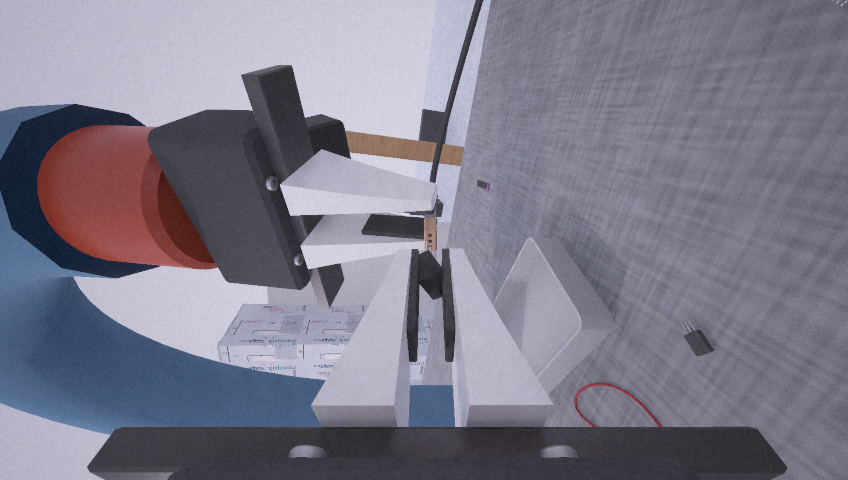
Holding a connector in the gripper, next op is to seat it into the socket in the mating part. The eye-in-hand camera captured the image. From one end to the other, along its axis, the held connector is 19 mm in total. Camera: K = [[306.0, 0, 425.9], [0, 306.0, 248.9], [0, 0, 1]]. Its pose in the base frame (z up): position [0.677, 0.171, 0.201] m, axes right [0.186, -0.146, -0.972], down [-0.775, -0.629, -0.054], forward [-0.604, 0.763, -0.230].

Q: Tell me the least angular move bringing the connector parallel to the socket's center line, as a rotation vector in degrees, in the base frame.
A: [0, 0, 0]
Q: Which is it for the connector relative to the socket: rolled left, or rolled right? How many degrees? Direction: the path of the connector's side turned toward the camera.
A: 30° left
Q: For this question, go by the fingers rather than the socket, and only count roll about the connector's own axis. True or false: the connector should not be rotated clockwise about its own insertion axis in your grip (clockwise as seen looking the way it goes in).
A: False
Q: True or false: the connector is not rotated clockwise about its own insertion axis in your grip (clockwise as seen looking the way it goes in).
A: True
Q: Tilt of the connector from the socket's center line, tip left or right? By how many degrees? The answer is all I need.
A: 0°
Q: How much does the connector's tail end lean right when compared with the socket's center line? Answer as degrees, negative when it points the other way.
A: 0
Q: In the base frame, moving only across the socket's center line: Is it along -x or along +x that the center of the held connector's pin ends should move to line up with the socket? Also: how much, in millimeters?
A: 1.6 mm -x
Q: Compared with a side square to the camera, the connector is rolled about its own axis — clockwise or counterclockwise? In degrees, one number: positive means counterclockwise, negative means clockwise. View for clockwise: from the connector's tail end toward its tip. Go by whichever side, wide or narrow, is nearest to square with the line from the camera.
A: 30
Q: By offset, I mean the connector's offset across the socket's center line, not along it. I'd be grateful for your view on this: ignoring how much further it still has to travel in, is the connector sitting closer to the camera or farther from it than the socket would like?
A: closer
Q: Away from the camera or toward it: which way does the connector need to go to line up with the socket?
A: away
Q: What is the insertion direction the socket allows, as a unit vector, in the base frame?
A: [0.00, 0.99, -0.15]
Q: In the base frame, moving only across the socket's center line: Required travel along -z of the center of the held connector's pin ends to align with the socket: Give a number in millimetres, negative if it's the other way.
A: 0.3
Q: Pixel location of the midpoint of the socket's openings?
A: (430, 241)
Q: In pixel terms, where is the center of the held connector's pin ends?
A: (430, 247)
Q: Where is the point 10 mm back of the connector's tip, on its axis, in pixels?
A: (430, 267)
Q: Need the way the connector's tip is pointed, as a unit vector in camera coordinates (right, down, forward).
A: [0.01, -0.61, 0.79]
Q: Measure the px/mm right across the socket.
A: 2.9
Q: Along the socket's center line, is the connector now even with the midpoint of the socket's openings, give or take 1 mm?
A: no
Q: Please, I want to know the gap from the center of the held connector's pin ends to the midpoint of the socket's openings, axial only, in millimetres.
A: 5.7
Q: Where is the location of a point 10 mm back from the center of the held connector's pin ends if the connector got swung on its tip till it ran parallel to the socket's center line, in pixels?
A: (430, 267)
